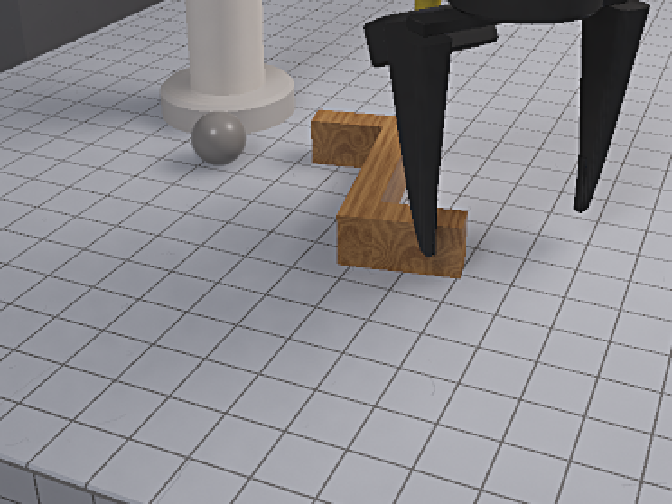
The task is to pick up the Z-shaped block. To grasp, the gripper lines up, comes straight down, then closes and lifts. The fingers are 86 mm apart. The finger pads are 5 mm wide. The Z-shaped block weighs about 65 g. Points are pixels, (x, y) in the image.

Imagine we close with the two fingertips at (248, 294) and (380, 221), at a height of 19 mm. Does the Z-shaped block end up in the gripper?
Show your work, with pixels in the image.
Way in: a finger hits the Z-shaped block at (384, 207).
Answer: No.
